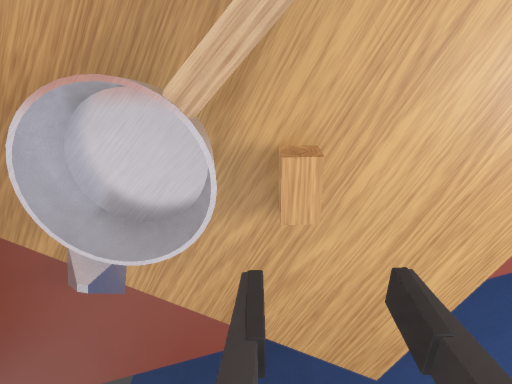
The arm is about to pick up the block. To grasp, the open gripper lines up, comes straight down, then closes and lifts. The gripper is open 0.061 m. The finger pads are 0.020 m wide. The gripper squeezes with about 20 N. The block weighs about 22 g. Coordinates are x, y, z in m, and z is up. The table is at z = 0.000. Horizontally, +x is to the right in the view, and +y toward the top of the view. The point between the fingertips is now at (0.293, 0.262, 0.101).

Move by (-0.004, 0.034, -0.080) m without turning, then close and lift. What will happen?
It's held firmly, and lifts cleanly.

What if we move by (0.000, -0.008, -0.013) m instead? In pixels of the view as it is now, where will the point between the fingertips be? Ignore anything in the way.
(319, 282)

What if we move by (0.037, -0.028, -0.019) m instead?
(377, 300)

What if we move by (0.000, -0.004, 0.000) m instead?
(324, 292)

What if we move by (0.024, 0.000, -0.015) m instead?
(363, 266)
